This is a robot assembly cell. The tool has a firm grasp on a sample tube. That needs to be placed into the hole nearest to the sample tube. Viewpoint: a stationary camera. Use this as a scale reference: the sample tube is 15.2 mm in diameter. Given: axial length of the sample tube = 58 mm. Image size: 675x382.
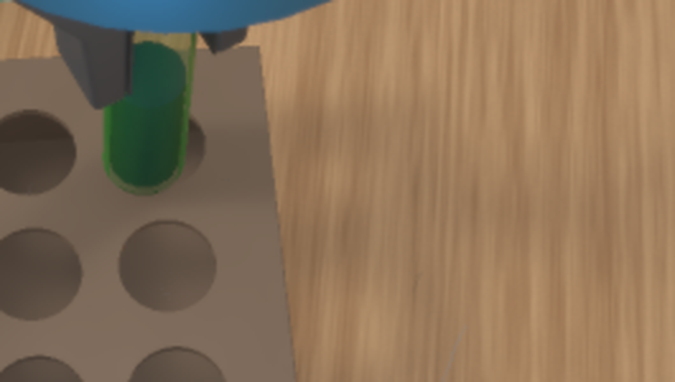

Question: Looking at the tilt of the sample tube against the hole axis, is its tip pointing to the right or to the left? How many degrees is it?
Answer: 1° left

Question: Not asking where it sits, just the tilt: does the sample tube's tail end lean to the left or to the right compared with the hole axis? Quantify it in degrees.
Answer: 1° right

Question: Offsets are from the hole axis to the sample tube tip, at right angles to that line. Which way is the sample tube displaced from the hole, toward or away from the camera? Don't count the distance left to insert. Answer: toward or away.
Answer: toward

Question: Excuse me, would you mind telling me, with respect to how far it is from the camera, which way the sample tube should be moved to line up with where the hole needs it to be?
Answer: Farther from the camera

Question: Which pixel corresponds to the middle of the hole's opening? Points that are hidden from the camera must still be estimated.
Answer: [158, 144]

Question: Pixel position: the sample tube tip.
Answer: [143, 160]

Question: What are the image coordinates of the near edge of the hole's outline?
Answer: [157, 187]

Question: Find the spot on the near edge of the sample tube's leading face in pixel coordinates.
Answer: [142, 193]

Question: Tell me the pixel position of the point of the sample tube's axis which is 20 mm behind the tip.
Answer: [146, 109]

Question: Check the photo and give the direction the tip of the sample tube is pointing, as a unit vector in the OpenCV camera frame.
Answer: [-0.05, 0.54, 0.84]

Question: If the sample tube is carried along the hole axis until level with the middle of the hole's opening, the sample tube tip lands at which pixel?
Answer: [143, 166]

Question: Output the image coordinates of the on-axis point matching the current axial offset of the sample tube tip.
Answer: [158, 137]

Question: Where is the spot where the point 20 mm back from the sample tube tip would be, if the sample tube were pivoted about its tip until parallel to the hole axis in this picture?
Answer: [143, 110]
